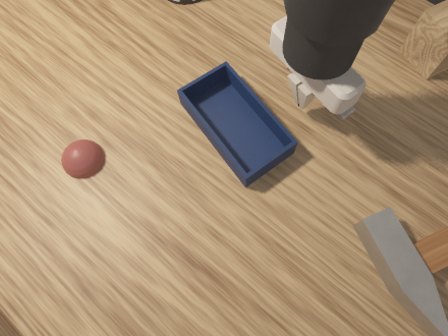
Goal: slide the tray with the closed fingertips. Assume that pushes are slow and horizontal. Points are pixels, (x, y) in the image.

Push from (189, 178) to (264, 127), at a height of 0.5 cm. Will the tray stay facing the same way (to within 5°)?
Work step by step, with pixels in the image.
In the image, it goes mostly right.
The center of mass is at (235, 123).
The push's line passes below the center of mass.
Pushing right, below the center of mass, turns it counterclockwise.
Answer: No
